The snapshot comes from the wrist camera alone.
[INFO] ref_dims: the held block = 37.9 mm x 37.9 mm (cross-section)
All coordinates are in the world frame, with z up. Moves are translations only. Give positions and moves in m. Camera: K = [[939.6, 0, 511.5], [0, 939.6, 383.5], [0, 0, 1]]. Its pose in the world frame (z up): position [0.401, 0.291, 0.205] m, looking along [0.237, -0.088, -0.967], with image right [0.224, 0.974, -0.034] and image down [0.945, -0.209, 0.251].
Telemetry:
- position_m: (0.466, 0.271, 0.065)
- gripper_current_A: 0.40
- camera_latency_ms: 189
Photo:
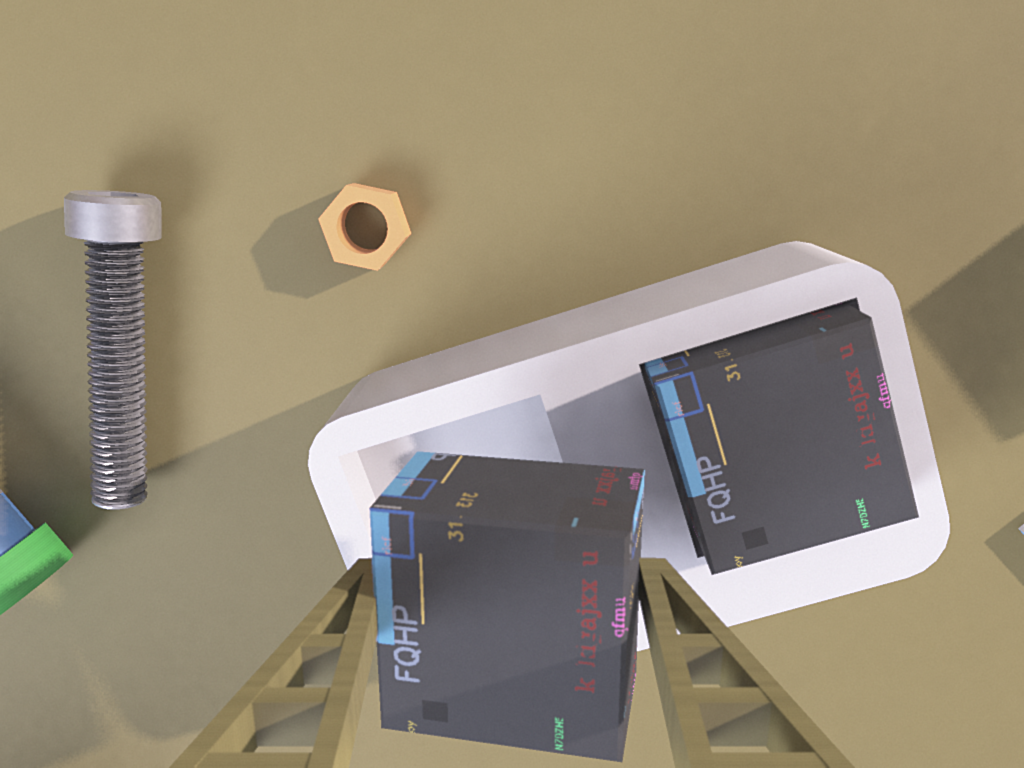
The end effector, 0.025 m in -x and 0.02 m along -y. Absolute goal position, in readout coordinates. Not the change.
(0.441, 0.251, 0.065)
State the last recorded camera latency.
189 ms
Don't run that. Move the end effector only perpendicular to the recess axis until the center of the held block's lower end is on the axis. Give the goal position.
(0.465, 0.260, 0.065)
